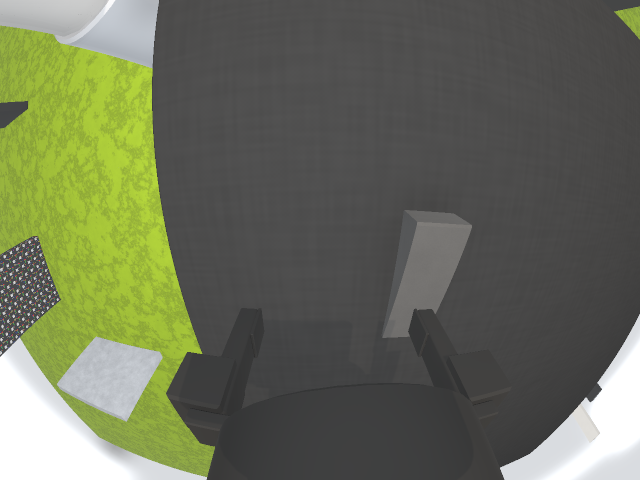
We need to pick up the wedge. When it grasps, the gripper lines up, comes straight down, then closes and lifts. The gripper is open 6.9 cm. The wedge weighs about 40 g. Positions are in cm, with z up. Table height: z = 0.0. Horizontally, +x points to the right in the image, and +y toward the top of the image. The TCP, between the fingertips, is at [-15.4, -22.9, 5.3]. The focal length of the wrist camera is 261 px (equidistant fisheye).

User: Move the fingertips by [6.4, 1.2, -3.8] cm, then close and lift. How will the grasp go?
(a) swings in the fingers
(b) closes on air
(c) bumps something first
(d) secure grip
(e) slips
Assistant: d

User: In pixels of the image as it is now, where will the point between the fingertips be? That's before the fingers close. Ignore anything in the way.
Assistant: [441, 260]

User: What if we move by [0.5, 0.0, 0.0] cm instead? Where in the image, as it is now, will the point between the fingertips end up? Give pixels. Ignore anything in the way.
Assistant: [348, 322]
